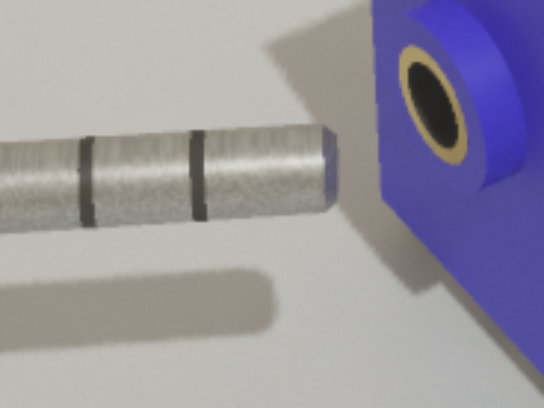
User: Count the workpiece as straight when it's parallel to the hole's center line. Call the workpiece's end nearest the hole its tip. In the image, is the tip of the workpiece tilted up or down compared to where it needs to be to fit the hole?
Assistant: down
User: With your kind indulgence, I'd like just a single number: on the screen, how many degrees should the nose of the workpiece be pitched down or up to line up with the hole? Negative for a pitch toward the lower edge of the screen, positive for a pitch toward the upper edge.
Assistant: +22°
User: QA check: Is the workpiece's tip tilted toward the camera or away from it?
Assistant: The tip is tilted 21° toward the camera.
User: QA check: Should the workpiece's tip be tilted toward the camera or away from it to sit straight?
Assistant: The tip should be tilted 21° away from the camera.
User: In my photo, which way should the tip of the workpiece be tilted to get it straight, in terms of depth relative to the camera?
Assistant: Away from the camera
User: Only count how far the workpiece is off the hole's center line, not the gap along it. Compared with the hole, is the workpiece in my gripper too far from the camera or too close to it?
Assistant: It's too close to the camera.
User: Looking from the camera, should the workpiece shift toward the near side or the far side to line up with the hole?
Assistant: Far side
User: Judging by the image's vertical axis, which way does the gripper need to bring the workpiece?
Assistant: Up
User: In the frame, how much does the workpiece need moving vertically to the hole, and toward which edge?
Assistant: 1 mm, toward the top edge
